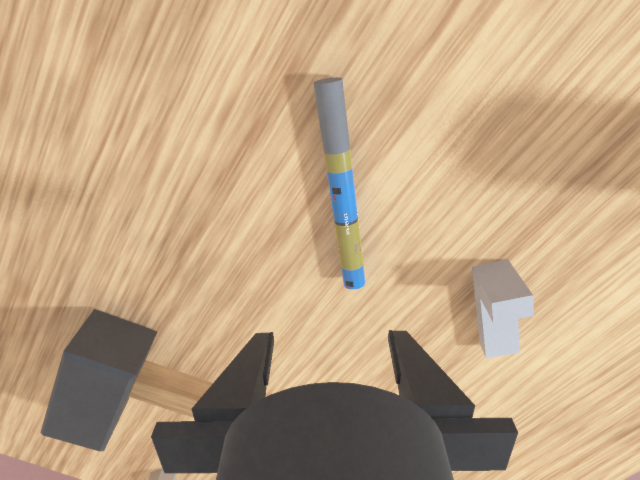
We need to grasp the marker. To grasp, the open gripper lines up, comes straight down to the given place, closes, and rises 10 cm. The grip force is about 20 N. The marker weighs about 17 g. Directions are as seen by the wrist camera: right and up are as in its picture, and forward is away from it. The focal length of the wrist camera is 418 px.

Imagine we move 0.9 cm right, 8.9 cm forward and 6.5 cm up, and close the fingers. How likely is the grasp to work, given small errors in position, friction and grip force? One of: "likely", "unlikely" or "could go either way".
unlikely
